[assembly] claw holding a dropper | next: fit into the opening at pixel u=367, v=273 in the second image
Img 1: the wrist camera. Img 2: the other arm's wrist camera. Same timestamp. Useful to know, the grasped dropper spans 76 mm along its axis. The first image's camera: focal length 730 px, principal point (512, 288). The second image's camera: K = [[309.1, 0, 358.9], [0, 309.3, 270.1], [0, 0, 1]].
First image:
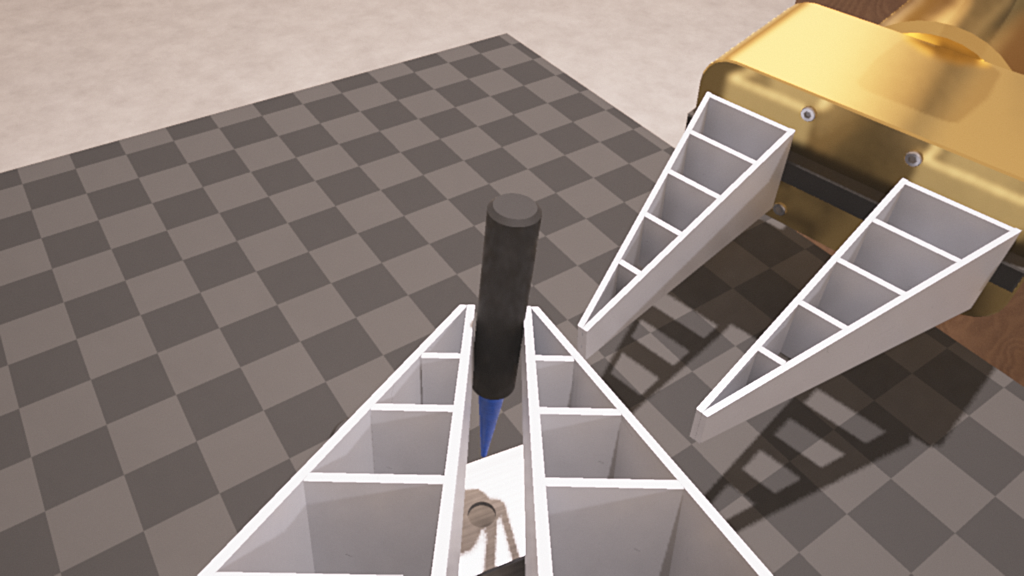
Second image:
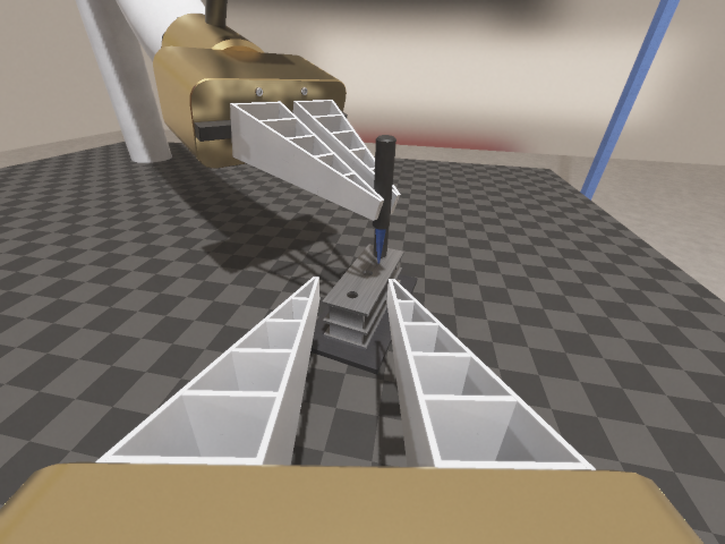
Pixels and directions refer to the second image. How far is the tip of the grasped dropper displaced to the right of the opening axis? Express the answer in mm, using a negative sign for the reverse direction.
7
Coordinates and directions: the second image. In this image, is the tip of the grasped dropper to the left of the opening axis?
No
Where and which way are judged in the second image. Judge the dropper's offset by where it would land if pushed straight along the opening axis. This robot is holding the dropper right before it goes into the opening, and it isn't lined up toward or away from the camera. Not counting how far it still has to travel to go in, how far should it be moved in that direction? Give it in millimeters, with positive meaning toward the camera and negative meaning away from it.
-6 mm
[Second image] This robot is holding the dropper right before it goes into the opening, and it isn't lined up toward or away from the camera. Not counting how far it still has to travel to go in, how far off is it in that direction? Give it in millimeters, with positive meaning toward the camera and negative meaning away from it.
+6 mm
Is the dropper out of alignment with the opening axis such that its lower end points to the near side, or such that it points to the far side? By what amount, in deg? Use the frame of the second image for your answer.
Far side, 5°
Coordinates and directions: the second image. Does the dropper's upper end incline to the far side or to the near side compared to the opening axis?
Near side
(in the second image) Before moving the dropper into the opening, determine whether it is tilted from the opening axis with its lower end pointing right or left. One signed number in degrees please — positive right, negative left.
1
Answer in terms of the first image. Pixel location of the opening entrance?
(481, 514)
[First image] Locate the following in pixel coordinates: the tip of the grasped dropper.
(483, 455)
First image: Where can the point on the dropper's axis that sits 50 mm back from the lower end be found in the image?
(501, 311)
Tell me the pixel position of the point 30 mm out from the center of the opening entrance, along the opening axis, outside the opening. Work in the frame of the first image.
(482, 447)
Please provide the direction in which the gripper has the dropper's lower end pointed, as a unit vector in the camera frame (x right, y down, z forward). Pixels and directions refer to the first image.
[-0.10, 0.75, 0.66]
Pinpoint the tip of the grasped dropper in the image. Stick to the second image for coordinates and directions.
(378, 262)
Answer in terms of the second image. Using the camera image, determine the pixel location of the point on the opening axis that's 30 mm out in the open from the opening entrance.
(369, 233)
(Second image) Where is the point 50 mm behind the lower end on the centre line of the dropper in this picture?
(383, 188)
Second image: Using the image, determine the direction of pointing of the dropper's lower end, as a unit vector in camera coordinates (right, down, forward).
[-0.01, 0.80, 0.61]
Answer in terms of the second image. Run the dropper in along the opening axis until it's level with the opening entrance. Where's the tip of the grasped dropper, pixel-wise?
(377, 278)
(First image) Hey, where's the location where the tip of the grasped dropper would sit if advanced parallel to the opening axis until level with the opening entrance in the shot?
(483, 481)
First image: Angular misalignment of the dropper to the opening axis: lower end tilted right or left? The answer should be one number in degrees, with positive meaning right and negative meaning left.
-4
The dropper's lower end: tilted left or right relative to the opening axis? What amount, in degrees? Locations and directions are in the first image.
Left, 4°
